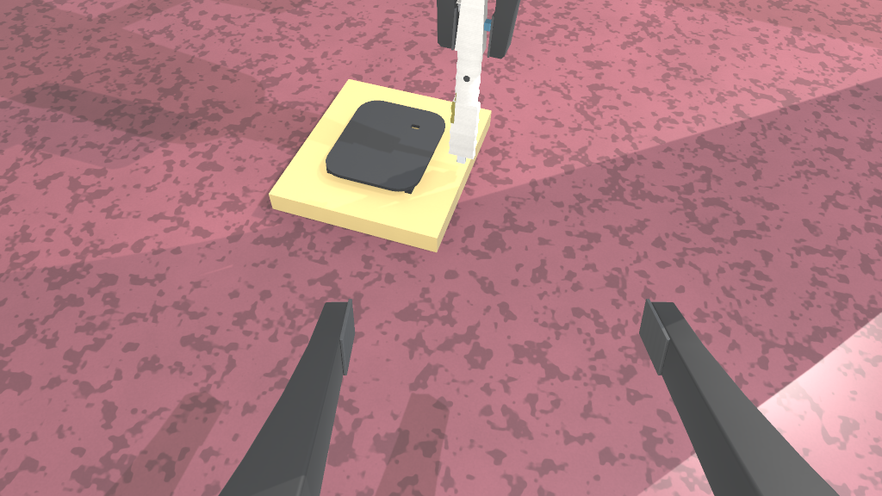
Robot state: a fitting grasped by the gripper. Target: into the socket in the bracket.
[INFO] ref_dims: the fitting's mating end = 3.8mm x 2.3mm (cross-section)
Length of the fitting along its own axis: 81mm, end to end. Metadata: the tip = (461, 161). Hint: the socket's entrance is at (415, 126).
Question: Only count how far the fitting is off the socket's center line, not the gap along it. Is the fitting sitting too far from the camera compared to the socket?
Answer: No
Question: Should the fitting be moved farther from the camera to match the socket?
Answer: Yes
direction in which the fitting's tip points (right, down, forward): [-0.04, 0.64, 0.77]
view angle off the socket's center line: 50 deg
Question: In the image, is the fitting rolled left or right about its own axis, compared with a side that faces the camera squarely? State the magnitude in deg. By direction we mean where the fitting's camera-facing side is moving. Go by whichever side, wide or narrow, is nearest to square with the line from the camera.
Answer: Can't tell exactly from this view: somewhere between 21 deg left and 21 deg right. I'd look again from closer, or from another side.
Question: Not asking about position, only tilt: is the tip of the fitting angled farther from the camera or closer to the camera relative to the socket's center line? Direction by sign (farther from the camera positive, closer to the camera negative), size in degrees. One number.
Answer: -1
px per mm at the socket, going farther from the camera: 1.4
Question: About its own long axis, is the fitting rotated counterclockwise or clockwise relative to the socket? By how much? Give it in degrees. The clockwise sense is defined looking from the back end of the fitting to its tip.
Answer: Unclear from this view: probably between 13 deg clockwise and 30 deg counterclockwise. I'd look again from closer, or from another side.
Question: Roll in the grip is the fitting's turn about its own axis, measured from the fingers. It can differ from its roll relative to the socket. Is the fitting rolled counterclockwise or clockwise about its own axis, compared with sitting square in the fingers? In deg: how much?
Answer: Unclear from this view: probably between 32 deg clockwise and 10 deg counterclockwise. A closer look or another angle would help.
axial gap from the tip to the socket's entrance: 0.2 mm
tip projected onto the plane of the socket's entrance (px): (461, 161)
